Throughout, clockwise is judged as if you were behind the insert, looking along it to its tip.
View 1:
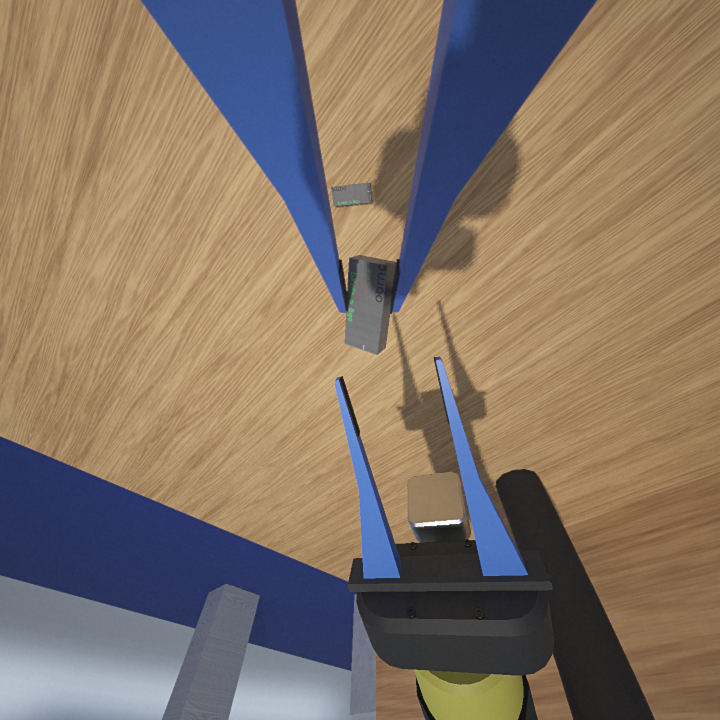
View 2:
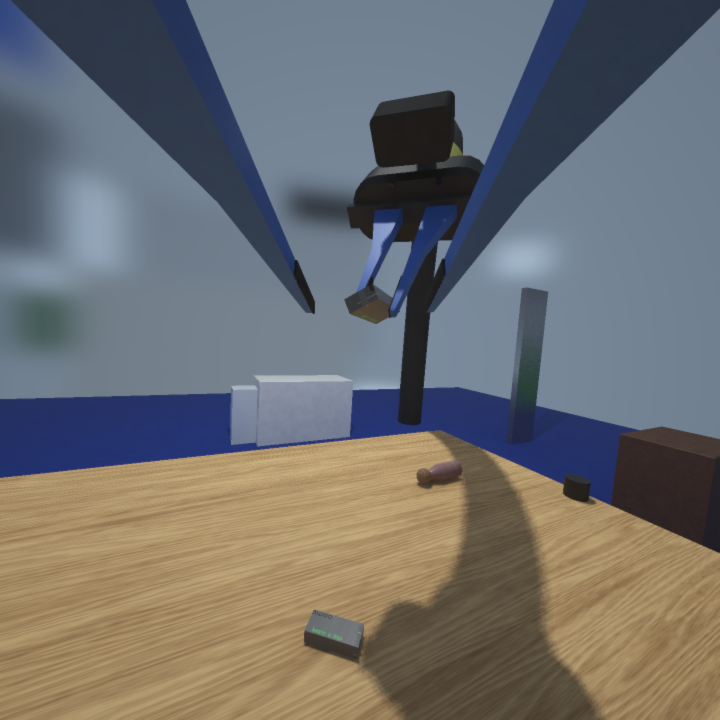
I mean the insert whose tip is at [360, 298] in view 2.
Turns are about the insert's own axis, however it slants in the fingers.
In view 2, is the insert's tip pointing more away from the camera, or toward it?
toward
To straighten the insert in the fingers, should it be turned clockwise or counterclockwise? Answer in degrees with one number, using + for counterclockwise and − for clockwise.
29
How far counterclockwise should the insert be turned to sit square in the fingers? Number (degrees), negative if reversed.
29
